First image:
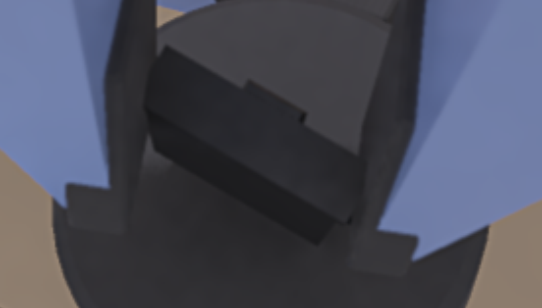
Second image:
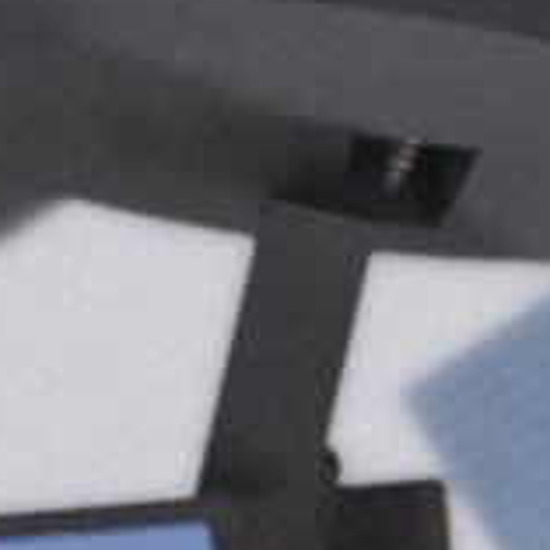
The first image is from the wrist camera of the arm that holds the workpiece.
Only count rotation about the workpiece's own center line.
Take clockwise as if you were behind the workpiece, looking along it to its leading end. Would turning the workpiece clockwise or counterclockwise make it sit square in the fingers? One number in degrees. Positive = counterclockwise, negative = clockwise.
+22

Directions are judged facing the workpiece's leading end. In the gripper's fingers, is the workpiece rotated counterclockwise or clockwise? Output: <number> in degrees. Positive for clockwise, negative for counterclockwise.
-22

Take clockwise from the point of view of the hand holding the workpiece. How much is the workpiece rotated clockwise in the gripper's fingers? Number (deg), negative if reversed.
+22

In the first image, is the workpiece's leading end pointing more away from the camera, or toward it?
Away
